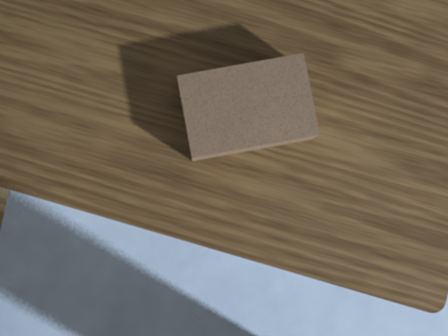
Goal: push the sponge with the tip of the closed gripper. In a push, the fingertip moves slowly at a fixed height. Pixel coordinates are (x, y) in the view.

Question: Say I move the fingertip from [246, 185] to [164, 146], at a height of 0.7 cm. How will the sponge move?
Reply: It slides, and turns clockwise by about 15° (seen from above).
